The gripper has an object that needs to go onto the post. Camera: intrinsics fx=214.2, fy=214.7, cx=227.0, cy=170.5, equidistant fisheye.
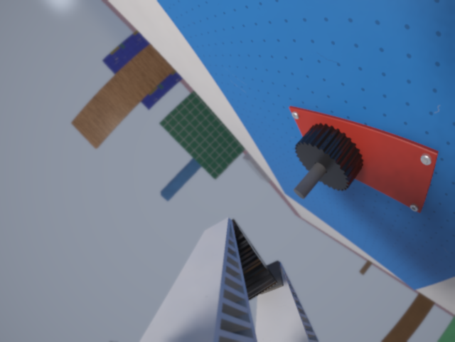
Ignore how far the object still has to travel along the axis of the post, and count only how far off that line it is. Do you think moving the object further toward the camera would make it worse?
Yes

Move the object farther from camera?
Yes

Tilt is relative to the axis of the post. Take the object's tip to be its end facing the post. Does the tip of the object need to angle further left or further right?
Further left

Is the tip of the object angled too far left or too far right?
Too far right
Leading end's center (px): (255,250)
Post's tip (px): (298,194)
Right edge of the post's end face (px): (304,198)
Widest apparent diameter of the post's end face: 14 px
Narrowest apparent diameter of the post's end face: 3 px
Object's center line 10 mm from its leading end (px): (241,259)
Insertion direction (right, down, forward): [0.70, -0.71, 0.09]
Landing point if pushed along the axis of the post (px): (306,195)
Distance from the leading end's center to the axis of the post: 11 mm
